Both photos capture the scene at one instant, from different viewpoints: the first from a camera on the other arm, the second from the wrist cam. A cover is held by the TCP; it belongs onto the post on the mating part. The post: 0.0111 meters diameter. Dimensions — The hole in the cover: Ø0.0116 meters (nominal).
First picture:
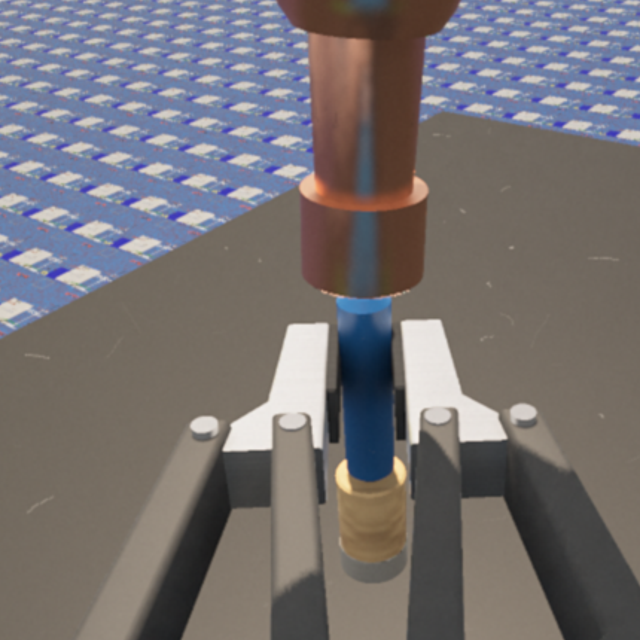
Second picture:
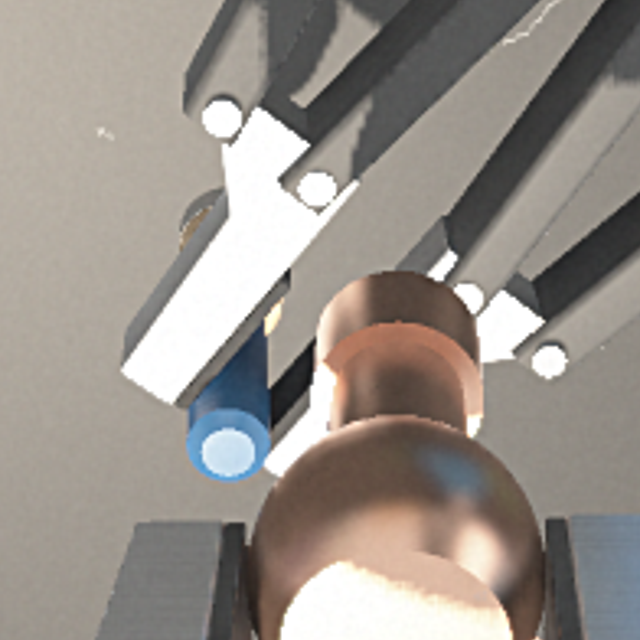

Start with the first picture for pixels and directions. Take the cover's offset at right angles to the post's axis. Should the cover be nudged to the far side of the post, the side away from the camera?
Yes
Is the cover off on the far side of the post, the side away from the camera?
No
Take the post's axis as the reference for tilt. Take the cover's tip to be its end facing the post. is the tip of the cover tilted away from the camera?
no
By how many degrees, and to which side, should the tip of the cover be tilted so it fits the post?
3° to the right
